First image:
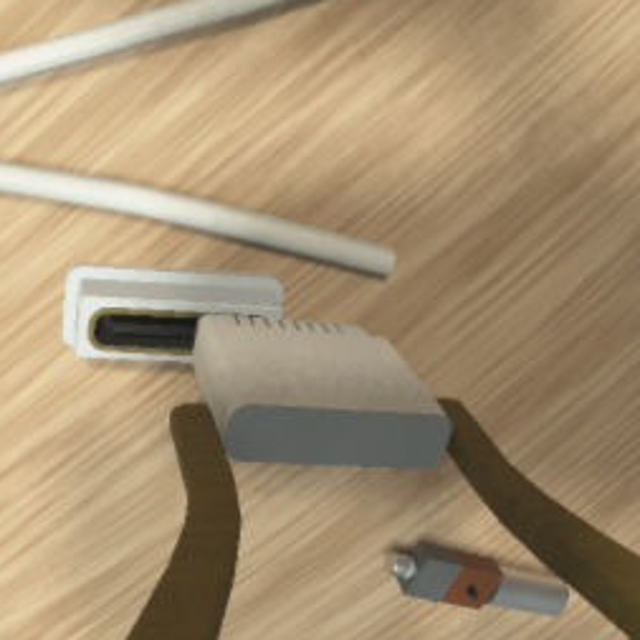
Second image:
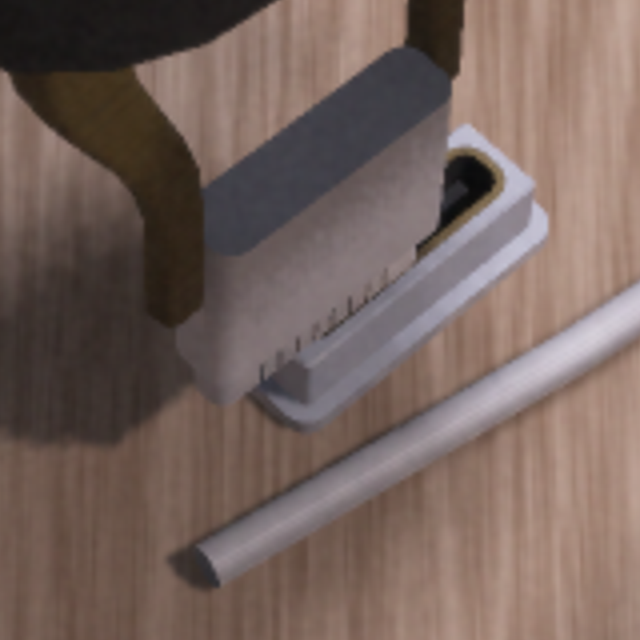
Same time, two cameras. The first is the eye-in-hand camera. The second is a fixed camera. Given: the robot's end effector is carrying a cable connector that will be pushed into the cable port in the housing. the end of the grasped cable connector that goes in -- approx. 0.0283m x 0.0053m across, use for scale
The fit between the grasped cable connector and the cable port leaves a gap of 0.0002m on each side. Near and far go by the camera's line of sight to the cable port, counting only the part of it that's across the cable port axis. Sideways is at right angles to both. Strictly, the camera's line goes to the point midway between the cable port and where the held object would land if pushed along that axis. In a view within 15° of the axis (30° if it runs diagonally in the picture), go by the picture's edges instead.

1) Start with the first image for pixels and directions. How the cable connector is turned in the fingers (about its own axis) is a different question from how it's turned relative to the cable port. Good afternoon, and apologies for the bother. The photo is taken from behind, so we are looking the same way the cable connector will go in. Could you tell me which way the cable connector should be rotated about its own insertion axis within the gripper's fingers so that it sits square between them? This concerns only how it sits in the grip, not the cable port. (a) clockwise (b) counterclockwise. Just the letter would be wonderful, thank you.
b
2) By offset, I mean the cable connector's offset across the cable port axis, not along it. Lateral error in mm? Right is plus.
15 mm
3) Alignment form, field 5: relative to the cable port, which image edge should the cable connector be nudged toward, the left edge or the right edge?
Left edge
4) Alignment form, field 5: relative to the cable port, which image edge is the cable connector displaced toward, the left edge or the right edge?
Right edge
